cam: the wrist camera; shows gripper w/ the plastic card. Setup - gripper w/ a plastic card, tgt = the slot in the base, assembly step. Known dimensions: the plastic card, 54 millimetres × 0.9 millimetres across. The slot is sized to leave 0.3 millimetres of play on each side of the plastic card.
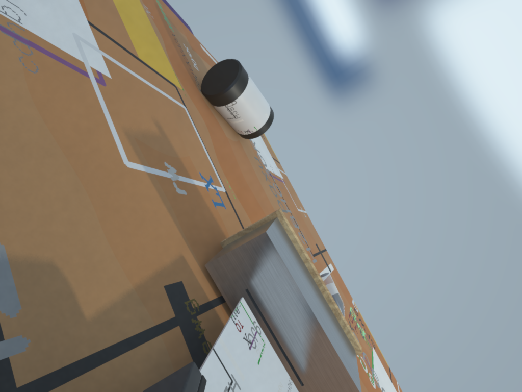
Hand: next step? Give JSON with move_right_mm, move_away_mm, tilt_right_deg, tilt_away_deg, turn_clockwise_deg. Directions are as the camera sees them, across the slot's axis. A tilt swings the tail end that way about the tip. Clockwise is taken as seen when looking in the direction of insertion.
{"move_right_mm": 0.0, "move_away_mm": 0.0, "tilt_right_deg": 0, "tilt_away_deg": 0, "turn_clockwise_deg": 0}
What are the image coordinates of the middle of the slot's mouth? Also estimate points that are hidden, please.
[274, 337]
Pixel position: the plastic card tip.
[271, 347]
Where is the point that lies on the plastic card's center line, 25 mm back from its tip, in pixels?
[261, 386]
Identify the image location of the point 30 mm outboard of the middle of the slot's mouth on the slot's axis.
[262, 380]
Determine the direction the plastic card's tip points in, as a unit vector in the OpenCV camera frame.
[0.19, -0.13, 0.97]
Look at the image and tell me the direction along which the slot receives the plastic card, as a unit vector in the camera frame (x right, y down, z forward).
[0.20, -0.13, 0.97]
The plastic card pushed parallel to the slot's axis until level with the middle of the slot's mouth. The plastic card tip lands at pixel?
[274, 337]
